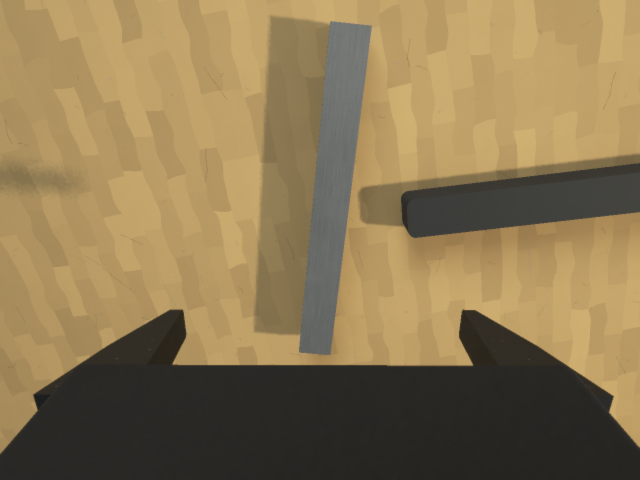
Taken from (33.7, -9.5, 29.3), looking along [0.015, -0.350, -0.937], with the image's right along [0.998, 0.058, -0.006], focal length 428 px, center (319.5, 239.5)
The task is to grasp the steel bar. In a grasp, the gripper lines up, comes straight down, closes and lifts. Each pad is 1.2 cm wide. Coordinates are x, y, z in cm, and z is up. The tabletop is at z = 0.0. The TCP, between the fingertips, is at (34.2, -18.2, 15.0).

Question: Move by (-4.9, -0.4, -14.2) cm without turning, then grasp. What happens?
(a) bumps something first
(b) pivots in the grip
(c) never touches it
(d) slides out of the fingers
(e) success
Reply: a
